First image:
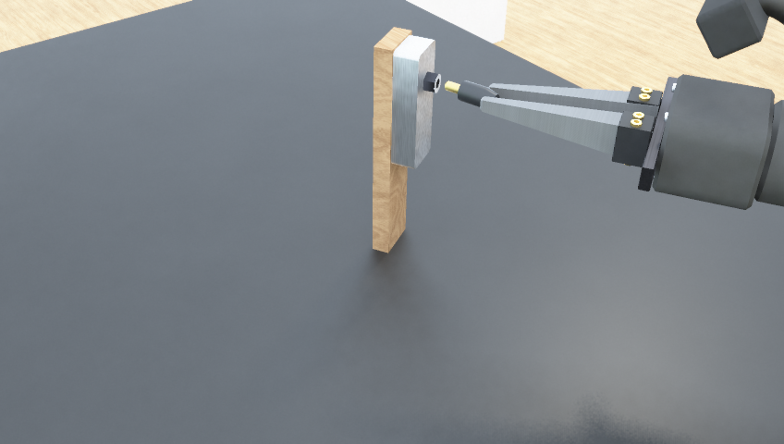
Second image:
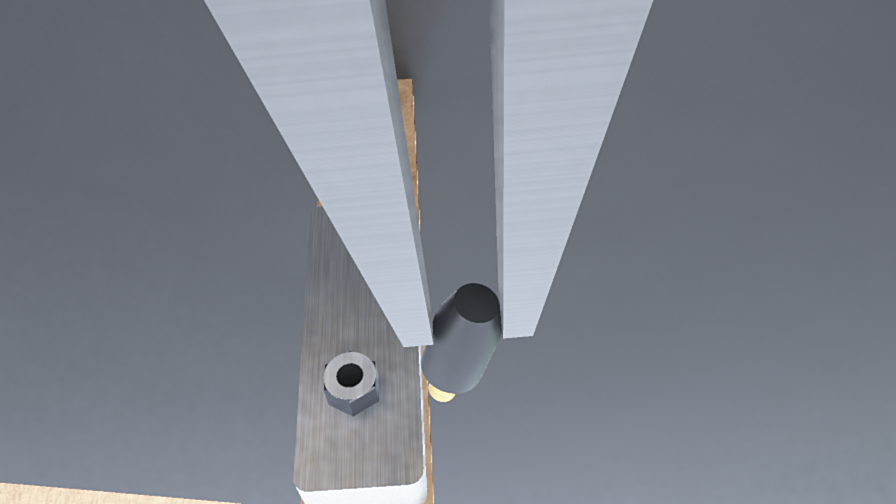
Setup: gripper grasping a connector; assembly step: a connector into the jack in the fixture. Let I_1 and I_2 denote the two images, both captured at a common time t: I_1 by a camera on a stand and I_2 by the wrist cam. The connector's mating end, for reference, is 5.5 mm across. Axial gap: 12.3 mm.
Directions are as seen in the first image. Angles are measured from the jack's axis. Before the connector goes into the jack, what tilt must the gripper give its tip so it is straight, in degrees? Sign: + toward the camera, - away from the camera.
+10.4°

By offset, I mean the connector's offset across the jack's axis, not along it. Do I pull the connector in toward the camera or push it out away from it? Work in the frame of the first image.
Push it out away from the camera, 22.7 mm.

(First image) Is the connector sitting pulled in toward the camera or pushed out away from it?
Pulled in toward the camera, 22.7 mm.

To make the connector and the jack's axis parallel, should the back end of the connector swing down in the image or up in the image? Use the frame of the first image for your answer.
Up
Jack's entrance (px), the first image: [437, 83]
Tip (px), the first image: [446, 85]
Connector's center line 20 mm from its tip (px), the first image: [476, 94]
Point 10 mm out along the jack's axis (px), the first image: [453, 86]
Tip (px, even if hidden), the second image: [441, 390]
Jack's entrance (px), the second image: [349, 375]
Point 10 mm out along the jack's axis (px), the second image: [343, 353]
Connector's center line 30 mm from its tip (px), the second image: [473, 311]
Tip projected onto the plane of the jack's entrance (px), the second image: [443, 416]
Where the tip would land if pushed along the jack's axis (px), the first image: [426, 81]
